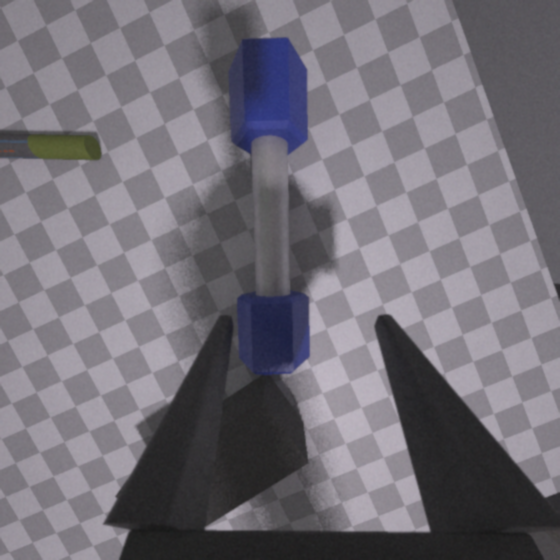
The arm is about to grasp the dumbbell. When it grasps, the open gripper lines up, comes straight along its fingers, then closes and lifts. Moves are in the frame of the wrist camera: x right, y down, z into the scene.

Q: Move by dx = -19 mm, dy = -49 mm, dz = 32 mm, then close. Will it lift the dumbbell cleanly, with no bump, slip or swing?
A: No.

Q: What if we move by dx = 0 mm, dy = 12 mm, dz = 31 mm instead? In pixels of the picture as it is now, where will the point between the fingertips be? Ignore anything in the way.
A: (298, 330)

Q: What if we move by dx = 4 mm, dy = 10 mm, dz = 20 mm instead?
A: (307, 332)

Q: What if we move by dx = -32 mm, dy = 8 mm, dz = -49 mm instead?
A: (208, 379)

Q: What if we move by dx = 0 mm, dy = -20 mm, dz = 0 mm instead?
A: (304, 280)

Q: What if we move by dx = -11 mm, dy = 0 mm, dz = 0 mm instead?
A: (281, 321)

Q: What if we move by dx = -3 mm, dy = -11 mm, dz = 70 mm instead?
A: (291, 291)

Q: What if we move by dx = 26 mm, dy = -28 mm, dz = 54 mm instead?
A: (332, 269)

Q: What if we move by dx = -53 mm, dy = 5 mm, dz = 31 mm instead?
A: (214, 319)
